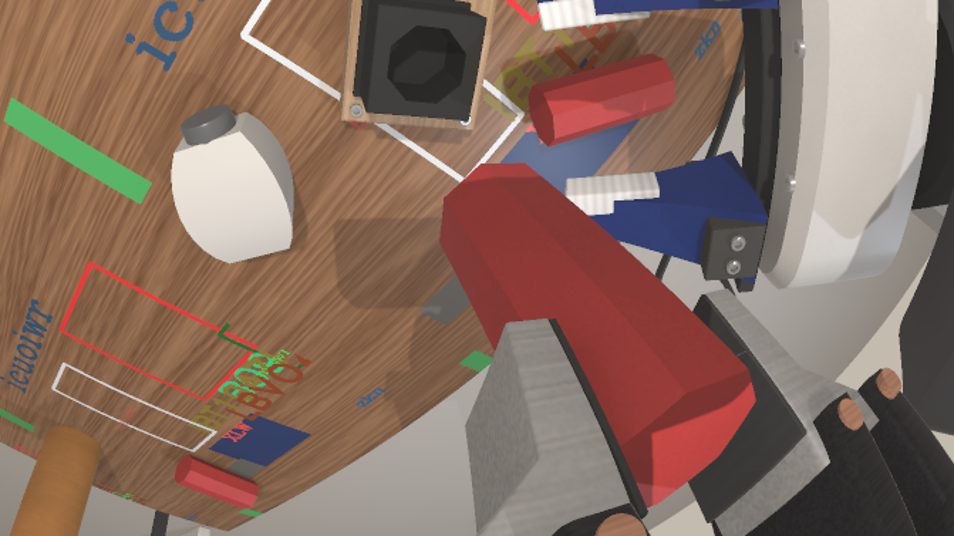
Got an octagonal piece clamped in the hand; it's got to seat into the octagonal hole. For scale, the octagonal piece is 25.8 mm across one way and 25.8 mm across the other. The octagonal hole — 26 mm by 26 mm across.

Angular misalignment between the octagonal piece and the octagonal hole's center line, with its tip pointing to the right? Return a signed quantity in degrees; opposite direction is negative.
0

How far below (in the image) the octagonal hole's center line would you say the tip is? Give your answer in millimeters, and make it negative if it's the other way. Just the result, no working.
17.0

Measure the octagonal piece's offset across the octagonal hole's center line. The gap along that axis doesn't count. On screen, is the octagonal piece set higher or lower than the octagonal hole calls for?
lower

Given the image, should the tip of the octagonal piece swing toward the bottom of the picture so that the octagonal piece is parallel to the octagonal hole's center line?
No

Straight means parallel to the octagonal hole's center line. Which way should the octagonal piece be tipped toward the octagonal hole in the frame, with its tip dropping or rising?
rising
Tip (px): [495, 218]
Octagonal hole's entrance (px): [427, 65]
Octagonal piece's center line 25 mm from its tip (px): [542, 277]
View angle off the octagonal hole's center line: 20 degrees
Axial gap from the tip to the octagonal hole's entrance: 65.8 mm
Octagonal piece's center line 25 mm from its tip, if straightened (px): [538, 291]
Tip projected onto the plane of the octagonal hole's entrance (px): [429, 113]
